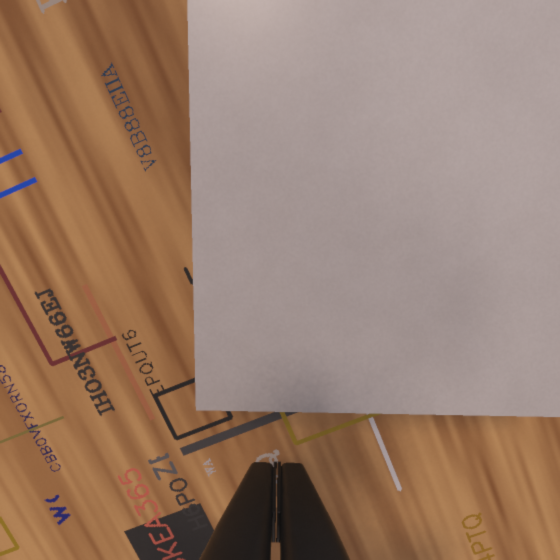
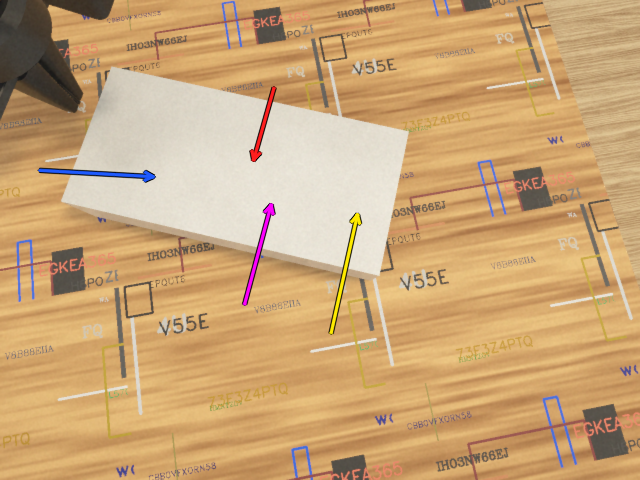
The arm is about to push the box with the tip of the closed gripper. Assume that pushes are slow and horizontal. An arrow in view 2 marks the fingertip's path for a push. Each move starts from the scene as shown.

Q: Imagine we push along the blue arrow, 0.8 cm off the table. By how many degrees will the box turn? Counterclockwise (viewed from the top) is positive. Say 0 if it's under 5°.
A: 0

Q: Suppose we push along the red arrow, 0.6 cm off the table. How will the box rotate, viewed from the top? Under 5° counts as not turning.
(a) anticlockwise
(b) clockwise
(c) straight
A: c
